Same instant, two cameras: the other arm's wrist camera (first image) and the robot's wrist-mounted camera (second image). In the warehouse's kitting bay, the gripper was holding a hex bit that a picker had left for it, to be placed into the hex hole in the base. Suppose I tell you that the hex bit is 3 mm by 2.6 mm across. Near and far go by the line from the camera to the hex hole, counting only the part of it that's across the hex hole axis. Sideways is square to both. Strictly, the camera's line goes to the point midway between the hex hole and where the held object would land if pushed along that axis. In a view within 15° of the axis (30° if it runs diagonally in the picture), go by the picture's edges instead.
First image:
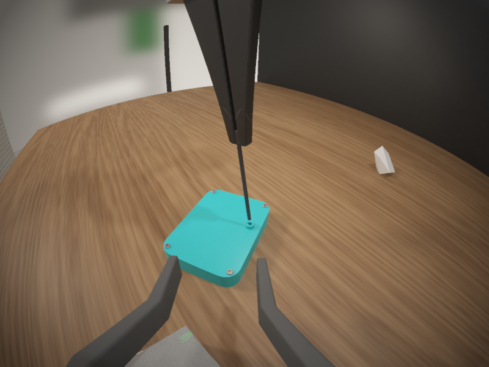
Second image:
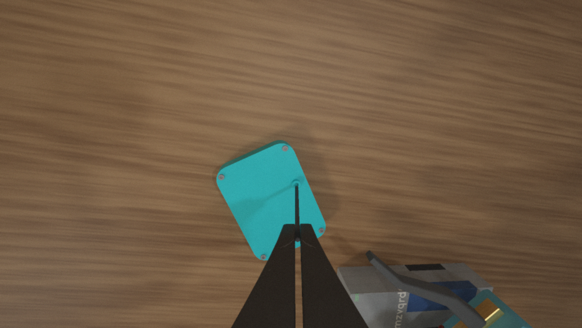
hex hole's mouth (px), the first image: (250, 223)
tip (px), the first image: (249, 219)
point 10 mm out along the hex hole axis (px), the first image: (250, 214)
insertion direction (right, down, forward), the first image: [-0.02, 0.82, 0.57]
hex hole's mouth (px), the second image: (296, 184)
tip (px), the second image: (296, 187)
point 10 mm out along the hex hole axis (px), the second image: (298, 189)
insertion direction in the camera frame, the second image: [-0.13, -0.25, 0.96]
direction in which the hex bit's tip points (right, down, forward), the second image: [0.01, -0.31, 0.95]
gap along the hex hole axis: 4.4 mm
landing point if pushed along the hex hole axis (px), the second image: (295, 185)
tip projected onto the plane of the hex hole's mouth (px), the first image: (249, 223)
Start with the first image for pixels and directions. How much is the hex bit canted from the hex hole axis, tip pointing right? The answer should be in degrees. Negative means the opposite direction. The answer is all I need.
9
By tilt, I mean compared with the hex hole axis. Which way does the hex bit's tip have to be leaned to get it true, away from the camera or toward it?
Away
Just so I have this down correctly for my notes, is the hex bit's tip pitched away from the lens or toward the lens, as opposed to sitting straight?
Toward
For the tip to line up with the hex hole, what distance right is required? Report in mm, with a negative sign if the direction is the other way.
0.8
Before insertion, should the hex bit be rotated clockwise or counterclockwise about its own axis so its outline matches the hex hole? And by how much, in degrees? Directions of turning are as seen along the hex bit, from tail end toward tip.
Hard to tell from this view: probably between 17 degrees clockwise and 45 degrees counterclockwise. I'd look again from closer, or from another side.
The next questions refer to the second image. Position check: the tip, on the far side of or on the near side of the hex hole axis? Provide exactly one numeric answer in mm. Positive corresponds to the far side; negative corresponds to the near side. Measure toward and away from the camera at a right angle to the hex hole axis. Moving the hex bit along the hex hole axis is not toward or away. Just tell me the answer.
0.1
